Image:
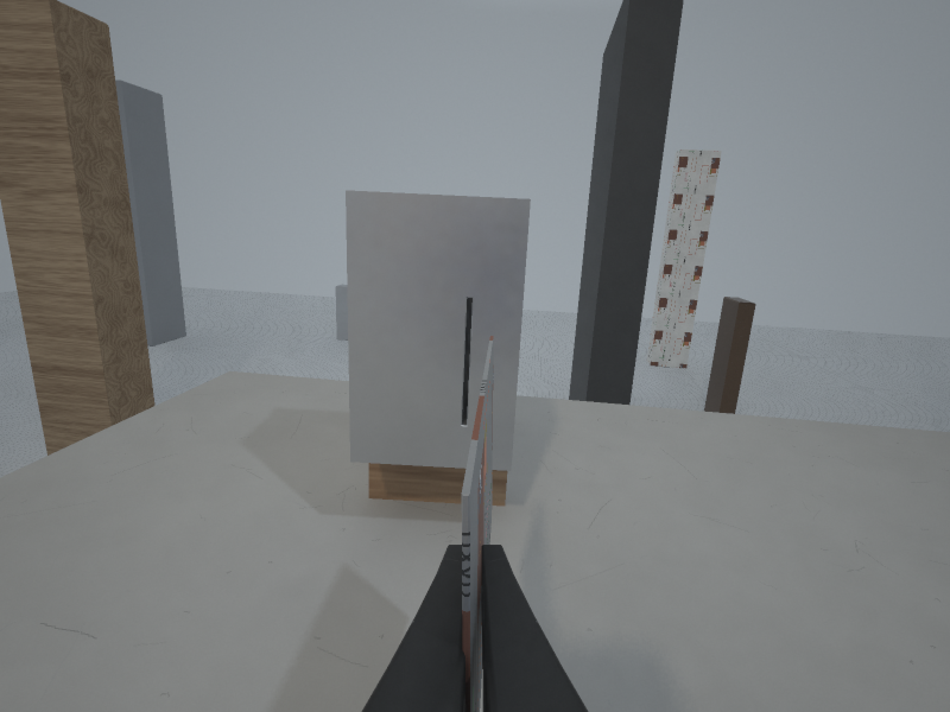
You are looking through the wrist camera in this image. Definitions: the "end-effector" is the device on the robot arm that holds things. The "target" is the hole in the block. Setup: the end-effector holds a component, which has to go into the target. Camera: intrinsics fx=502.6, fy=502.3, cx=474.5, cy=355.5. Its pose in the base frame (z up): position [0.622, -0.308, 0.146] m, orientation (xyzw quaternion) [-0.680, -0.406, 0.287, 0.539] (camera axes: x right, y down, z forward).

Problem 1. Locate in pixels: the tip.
(491, 428)

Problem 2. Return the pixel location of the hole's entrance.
(466, 363)

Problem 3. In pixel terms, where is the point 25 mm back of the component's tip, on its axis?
(487, 468)

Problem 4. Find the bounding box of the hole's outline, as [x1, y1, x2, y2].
[461, 298, 472, 425]

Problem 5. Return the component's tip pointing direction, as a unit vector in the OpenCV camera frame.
[0.07, -0.24, 0.97]

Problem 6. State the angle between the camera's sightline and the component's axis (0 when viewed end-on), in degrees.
22

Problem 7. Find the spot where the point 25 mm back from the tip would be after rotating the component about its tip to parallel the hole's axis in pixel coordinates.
(491, 470)

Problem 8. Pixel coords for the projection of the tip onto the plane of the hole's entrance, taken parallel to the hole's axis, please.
(490, 363)

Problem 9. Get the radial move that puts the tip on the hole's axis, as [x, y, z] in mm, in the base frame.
[-5.3, -8.5, -0.6]

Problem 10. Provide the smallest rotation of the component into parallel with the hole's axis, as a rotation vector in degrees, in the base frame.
[0, 1, 2]

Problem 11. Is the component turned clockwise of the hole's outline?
No.

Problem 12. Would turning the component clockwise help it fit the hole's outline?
Yes.

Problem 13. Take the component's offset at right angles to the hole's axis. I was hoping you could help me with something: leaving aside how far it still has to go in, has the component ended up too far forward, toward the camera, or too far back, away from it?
forward

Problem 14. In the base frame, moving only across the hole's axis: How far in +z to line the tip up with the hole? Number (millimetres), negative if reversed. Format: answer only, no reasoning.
-1

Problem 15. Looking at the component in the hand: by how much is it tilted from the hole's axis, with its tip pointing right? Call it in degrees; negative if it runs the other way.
+2

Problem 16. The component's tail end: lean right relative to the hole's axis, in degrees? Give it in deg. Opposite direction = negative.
-2

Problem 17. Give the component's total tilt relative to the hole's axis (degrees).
2
